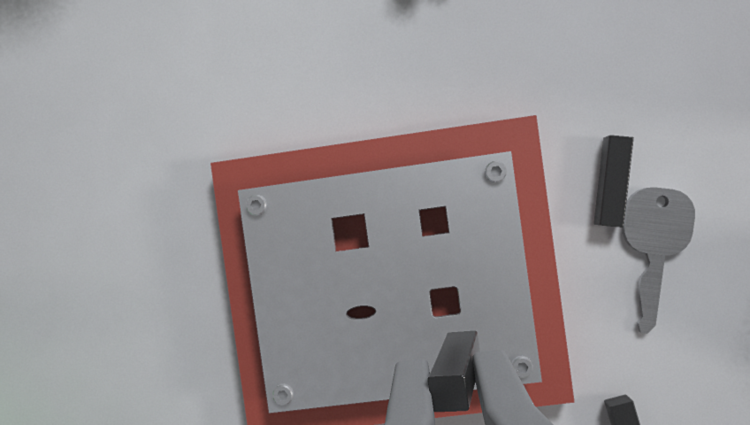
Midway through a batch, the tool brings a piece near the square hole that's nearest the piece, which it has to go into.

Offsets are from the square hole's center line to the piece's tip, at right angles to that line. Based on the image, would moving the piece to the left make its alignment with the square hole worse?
No
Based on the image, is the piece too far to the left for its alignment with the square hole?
No
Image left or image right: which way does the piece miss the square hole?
Image right
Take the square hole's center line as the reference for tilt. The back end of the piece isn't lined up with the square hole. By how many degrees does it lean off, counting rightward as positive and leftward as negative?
-10°
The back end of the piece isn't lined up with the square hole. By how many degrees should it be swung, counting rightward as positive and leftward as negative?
+10°
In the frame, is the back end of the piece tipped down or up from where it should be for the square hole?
down
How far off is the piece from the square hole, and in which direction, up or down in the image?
5 mm down
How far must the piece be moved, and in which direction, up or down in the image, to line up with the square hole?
5 mm up
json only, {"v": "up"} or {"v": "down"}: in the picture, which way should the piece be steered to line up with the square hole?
{"v": "up"}
